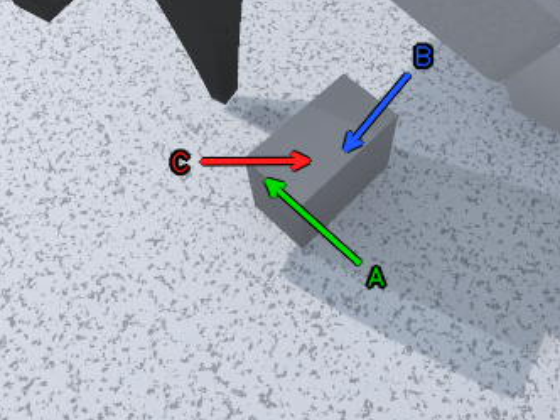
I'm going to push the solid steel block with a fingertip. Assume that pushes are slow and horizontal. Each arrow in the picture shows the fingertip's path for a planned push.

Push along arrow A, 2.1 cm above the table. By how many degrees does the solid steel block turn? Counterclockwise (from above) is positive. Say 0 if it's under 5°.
-41
